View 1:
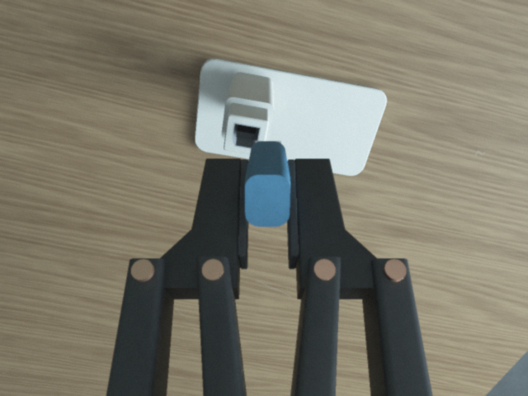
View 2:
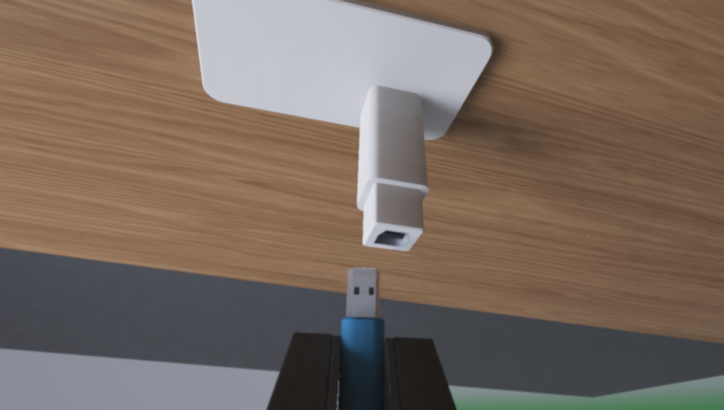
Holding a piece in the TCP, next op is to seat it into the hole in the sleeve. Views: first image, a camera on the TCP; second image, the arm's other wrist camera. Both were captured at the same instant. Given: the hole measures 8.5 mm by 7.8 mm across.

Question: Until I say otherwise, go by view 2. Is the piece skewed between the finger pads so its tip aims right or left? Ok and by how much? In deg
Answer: left, 1°
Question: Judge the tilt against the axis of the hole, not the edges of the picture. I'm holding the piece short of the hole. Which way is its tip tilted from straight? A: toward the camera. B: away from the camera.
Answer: A
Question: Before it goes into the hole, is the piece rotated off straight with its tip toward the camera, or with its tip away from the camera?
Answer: It's rotated with its tip toward the camera.
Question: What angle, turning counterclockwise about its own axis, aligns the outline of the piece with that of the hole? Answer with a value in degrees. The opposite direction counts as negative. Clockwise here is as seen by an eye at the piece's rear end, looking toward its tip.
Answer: -10
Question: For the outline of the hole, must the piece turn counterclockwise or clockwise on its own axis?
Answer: clockwise
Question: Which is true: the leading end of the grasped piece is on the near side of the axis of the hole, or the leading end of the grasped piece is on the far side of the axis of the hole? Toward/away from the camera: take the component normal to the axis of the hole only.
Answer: near side
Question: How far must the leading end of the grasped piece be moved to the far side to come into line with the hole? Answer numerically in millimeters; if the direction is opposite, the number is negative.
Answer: 2
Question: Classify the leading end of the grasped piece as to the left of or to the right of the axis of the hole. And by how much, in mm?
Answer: left, 8 mm
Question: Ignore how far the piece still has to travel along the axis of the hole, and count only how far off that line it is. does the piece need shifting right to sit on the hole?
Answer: yes
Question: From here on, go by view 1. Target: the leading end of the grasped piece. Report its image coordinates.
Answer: x=268, y=151
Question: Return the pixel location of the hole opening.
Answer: x=245, y=136
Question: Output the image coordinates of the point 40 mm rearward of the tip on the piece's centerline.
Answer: x=267, y=196
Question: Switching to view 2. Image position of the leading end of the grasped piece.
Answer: x=363, y=271
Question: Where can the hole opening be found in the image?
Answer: x=392, y=238
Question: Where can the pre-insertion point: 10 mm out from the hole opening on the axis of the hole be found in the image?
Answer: x=393, y=273
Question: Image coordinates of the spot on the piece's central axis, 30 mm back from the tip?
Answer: x=360, y=403
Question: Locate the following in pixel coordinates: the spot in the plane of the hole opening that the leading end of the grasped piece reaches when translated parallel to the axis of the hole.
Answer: x=364, y=235
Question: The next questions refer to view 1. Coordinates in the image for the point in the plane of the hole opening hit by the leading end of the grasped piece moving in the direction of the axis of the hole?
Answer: x=268, y=139
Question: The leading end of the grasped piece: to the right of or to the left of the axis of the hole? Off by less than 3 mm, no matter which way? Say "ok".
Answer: right
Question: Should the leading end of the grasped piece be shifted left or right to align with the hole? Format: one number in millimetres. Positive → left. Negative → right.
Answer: 8
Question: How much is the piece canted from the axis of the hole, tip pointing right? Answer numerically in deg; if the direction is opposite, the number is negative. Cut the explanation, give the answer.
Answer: 1
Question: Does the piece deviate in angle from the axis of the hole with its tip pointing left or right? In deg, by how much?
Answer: right, 1°
